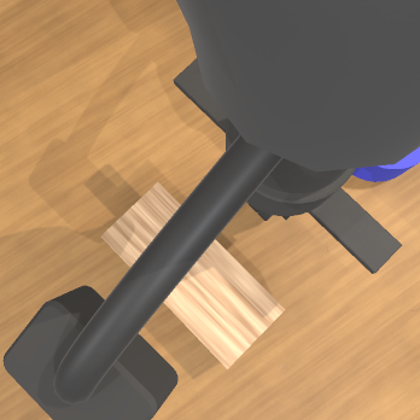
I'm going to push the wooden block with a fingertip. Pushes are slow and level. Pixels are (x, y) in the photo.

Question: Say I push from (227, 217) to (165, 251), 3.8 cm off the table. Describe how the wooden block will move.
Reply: It slides, and turns counterclockwise by about 30° (seen from above).
